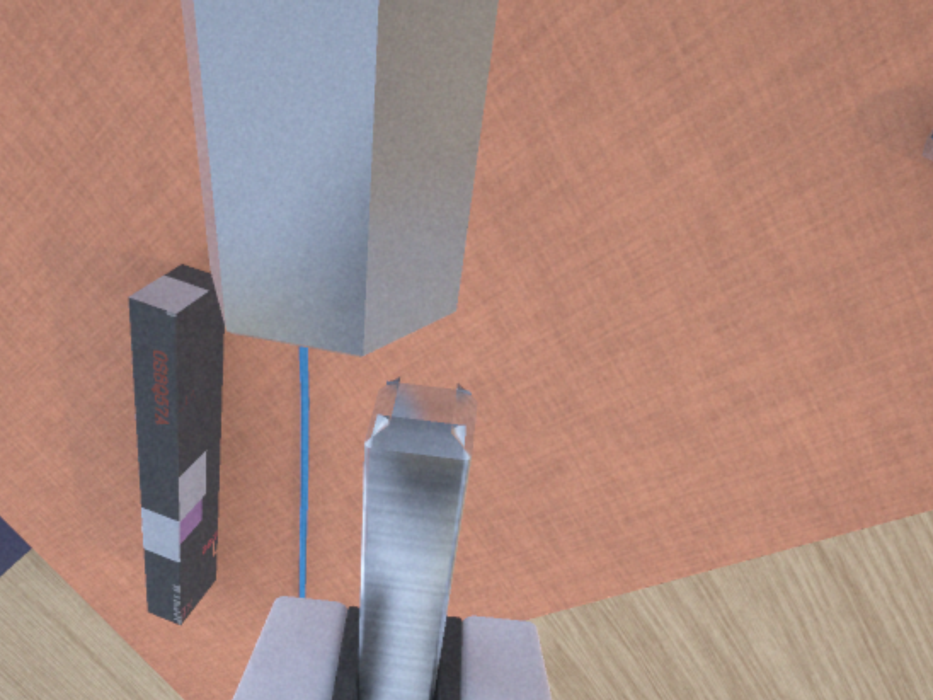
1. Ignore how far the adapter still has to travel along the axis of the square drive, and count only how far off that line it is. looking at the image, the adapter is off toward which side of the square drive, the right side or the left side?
the left side
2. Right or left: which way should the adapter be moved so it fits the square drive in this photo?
right
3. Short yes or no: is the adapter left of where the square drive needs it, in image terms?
Yes
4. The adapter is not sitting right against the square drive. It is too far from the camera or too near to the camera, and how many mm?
Too far from the camera, by 3 mm.
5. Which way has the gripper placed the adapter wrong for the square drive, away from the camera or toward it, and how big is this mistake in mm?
Away from the camera, 3 mm.
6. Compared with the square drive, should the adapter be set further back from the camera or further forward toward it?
Further forward
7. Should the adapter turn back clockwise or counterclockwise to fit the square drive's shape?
counterclockwise
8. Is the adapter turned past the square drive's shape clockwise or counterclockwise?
clockwise
